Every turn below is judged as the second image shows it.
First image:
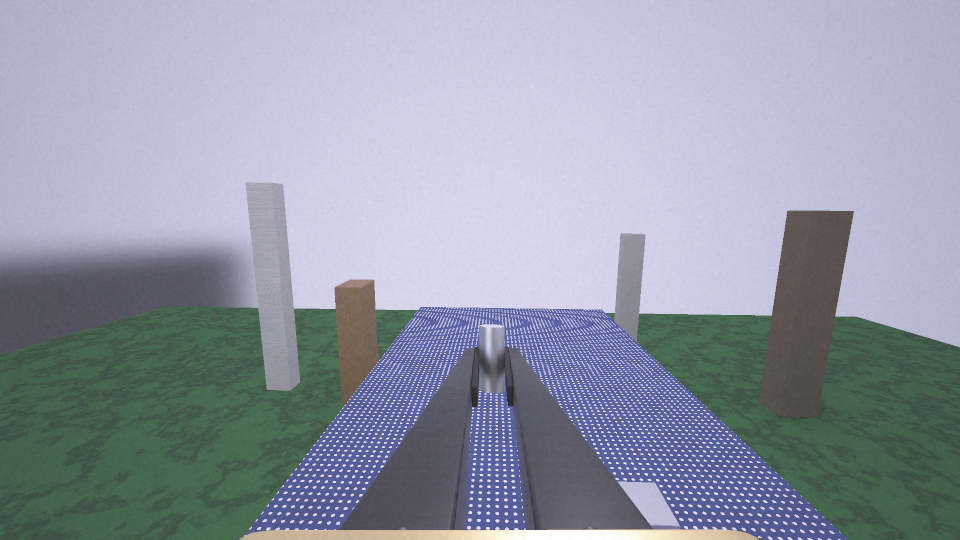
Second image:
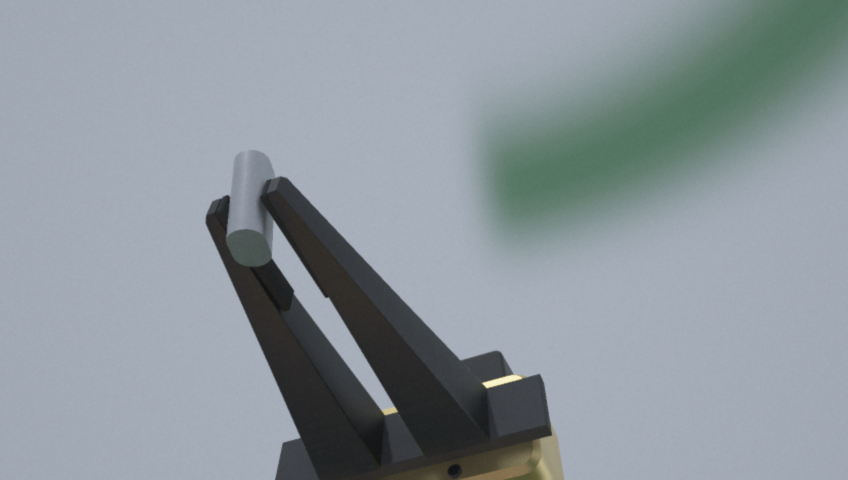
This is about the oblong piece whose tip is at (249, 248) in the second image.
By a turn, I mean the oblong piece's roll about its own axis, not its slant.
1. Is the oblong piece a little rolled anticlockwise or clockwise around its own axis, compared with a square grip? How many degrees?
Clockwise, 17°
